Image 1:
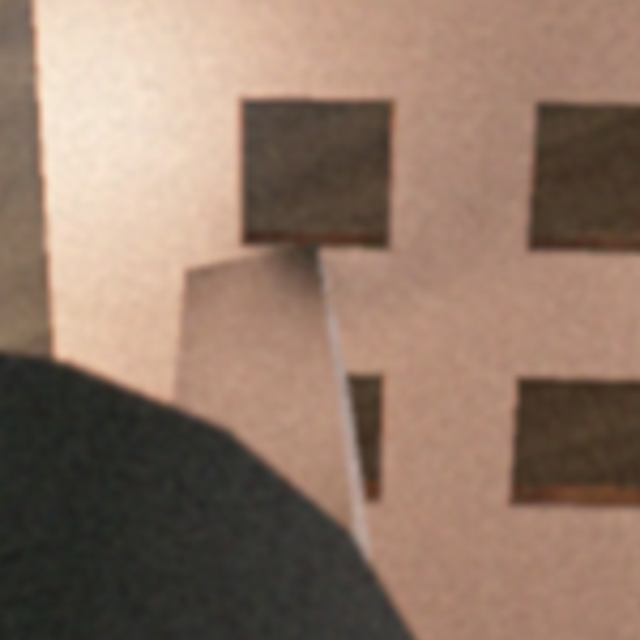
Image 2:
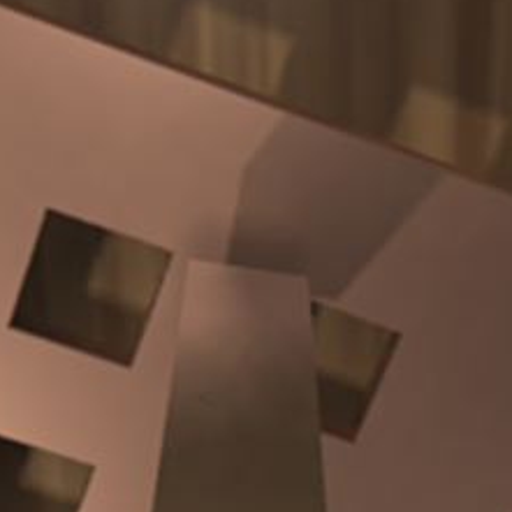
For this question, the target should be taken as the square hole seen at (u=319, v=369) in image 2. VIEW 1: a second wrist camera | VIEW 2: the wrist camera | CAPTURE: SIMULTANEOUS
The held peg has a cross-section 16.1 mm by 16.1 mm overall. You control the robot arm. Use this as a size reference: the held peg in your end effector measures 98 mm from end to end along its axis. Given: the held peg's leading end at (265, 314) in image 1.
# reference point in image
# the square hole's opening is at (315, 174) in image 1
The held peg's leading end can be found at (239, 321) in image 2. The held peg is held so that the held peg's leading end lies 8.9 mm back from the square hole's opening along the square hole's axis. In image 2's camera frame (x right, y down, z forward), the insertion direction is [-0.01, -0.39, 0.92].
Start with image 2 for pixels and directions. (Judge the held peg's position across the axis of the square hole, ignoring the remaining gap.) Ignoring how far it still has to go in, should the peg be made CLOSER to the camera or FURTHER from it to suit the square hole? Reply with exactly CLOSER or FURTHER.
FURTHER
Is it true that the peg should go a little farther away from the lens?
Yes
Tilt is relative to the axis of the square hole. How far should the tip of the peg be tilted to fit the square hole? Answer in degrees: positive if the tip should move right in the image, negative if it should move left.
-3°
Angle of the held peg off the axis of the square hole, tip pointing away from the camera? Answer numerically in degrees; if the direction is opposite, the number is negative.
-3
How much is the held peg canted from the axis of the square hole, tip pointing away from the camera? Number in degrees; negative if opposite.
-3
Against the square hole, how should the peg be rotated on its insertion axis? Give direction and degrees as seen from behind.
Clockwise 12°
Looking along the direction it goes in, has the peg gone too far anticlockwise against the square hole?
Yes
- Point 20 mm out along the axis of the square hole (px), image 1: (311, 224)
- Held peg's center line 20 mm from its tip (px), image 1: (267, 383)
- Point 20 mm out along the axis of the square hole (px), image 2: (331, 422)
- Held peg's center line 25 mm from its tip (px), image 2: (236, 396)
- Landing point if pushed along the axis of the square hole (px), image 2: (238, 301)
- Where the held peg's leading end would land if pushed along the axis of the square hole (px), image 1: (269, 289)
